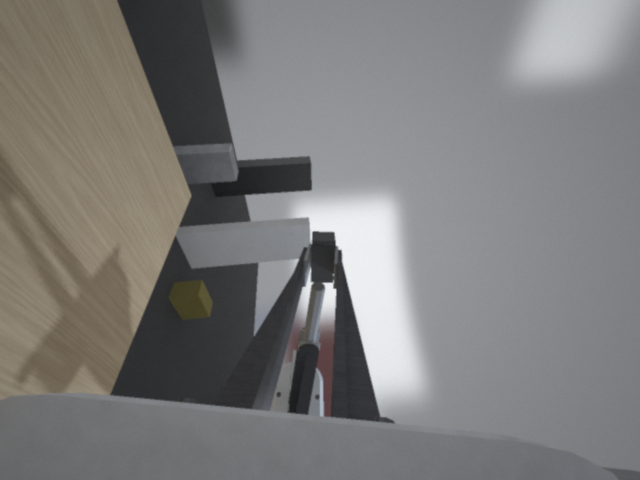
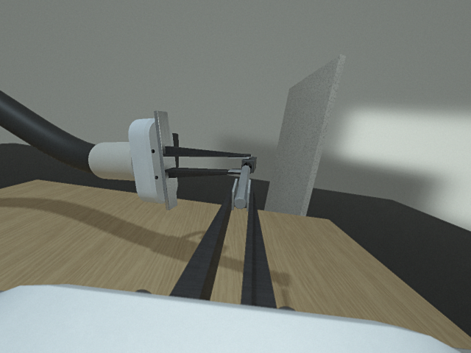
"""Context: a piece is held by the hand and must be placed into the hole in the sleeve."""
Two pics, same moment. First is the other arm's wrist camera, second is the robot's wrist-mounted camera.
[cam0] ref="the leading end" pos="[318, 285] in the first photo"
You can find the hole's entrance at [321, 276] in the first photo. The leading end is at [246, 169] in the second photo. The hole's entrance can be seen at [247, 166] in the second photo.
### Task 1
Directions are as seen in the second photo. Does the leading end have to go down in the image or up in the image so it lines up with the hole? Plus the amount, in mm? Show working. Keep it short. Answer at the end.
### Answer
Leading end at [246, 169], hole at [247, 166]
Gap along the axis ≈ 6.9 mm
Pushed straight in, it lands at [246, 168]
Its miss has a component of 1.5 px down in the image
Scale that way ≈ 0.89 px/mm
Offset = 1.5 / 0.89 = 1.7 mm
Answer: up, 1.7 mm
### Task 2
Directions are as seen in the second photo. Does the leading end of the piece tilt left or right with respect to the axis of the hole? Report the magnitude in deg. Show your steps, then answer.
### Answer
Leading end at [246, 169]
50 mm back along its center line: [242, 187]
If it were straight, that would be at [237, 181]
The difference has a component of 5.8 px right
At about 1.18 px/mm, that's 5.8 / 1.18 = 4.9 mm
Its back end leans asin(4.9 / 50) = 6° that way, so its leading end points left
Answer: left, 6 deg
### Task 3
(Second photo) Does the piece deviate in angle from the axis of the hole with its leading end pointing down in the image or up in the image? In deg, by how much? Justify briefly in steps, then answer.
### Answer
Leading end at [246, 169]
50 mm back along its center line: [242, 187]
If it were straight, that would be at [237, 181]
The difference has a component of 5.2 px down in the image
At about 1.15 px/mm, that's 5.2 / 1.15 = 4.5 mm
Its back end leans asin(4.5 / 50) = 5° that way, so its leading end points up in the image
Answer: up, 5 deg
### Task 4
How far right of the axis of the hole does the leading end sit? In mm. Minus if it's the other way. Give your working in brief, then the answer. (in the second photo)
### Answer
Leading end at [246, 169], hole at [247, 166]
Gap along the axis ≈ 6.9 mm
Pushed straight in, it lands at [246, 168]
Its miss has a component of 0.6 px left
Scale that way ≈ 0.9 px/mm
Offset = 0.6 / 0.9 = 0.7 mm
Answer: -0.7
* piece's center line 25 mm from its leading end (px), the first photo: [314, 312]
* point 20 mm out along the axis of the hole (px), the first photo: [320, 301]
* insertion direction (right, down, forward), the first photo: [0.04, -0.88, -0.47]
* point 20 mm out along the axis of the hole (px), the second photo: [244, 170]
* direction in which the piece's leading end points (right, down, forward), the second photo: [0.10, -0.33, 0.94]
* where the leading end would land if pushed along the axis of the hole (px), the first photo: [318, 277]
